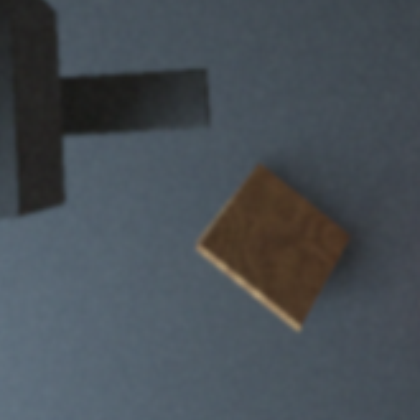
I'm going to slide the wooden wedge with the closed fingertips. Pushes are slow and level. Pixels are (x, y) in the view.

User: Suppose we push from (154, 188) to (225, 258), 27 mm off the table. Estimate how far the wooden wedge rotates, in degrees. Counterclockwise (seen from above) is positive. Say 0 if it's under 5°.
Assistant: 16
